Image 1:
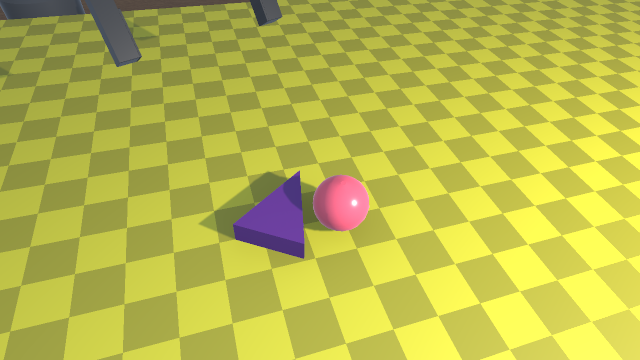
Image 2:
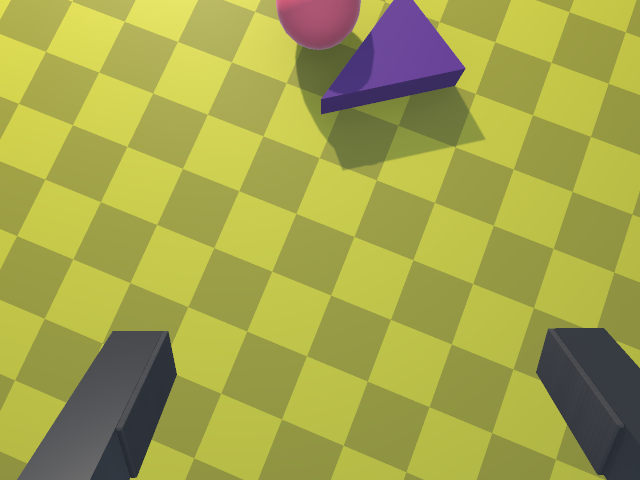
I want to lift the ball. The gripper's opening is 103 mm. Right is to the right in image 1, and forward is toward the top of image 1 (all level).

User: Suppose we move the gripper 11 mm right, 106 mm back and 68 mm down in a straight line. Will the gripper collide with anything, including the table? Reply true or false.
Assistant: false
